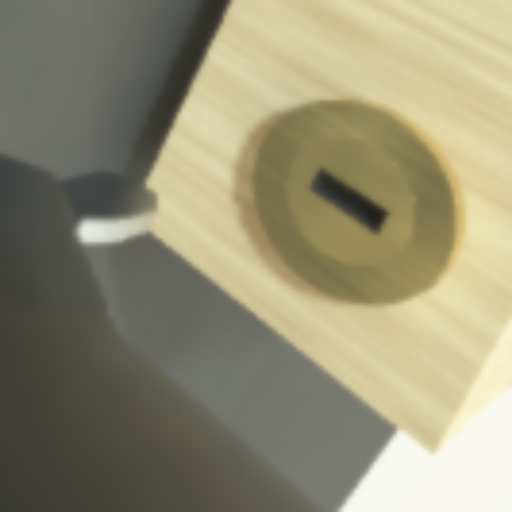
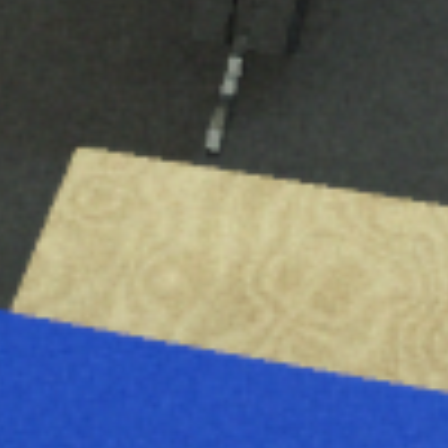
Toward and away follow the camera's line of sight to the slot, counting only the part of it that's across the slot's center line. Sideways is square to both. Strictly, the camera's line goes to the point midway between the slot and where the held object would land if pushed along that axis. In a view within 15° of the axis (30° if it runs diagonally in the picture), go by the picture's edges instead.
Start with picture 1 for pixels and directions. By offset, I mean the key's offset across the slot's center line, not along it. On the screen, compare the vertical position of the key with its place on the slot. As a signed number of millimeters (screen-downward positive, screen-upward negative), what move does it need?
+5.7 mm
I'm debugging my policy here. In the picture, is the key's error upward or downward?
Upward
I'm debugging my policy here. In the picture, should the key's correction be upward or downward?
Downward
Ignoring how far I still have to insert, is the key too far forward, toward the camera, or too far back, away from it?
It's too far back.
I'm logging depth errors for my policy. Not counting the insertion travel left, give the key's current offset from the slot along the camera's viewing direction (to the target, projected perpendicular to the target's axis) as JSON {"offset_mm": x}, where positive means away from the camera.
{"offset_mm": 10.5}
